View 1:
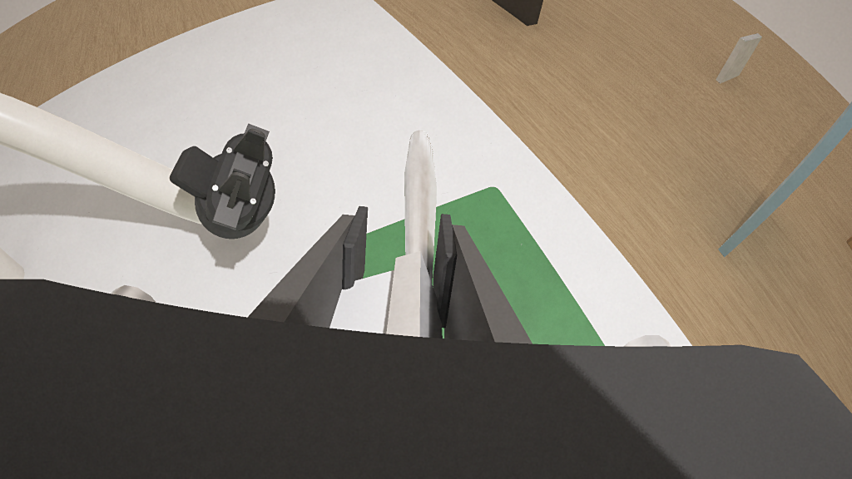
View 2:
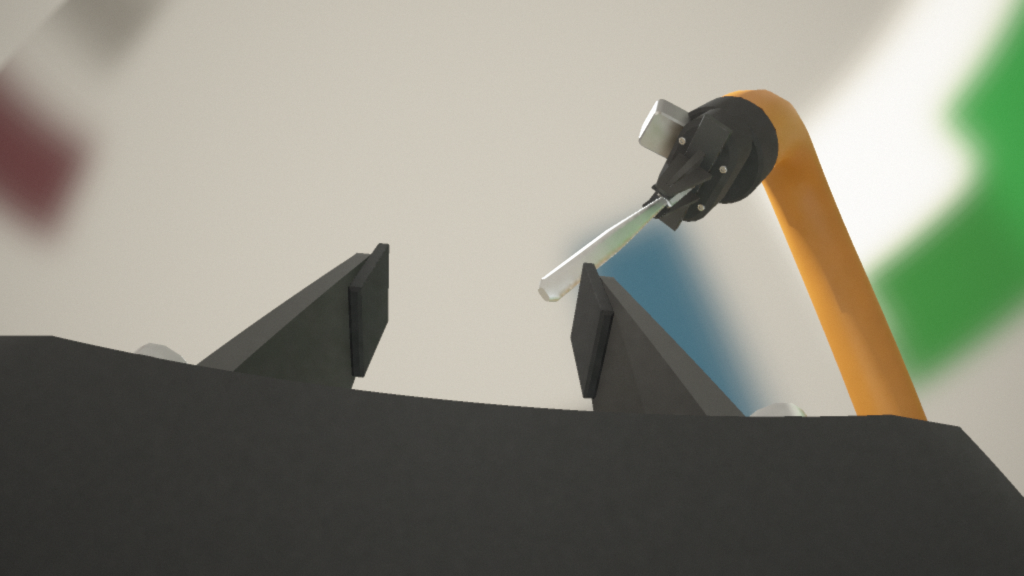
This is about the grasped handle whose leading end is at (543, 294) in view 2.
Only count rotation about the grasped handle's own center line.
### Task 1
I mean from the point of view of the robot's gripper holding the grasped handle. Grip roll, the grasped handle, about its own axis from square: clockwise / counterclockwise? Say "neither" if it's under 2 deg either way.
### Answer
Counterclockwise
